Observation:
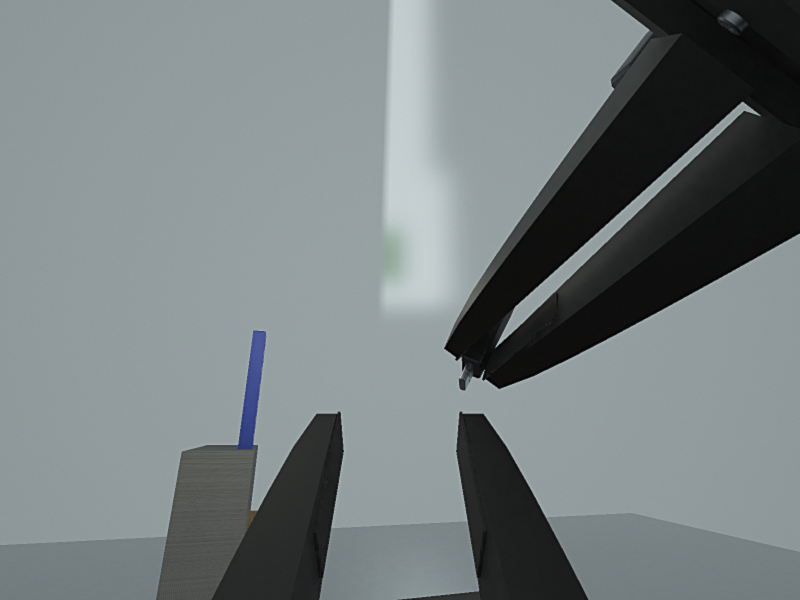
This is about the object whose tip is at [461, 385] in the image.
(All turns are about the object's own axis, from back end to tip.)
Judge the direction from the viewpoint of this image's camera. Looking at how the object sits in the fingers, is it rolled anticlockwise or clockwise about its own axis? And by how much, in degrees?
29.5° anticlockwise
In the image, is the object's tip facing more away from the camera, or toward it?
toward
